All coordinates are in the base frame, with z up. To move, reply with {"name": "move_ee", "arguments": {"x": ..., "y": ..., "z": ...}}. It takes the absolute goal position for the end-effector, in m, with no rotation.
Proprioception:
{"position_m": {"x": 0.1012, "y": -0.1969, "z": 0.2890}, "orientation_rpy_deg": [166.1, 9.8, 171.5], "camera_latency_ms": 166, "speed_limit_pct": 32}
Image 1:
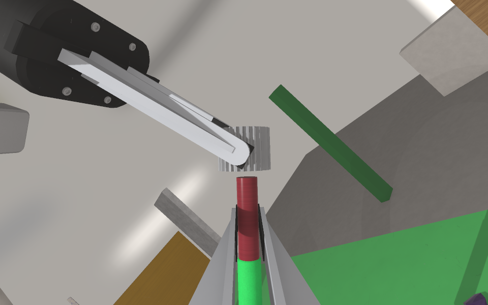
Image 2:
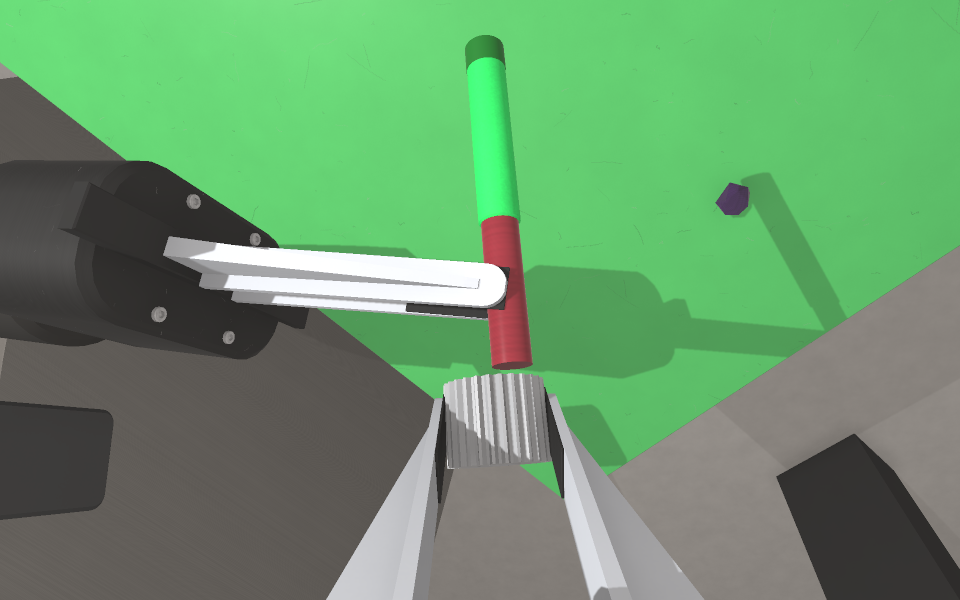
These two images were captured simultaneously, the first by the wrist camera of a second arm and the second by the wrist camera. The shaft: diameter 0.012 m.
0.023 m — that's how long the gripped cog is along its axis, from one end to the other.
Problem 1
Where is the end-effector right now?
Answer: {"x": 0.1012, "y": -0.1969, "z": 0.2890}
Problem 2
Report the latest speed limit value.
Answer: 32%
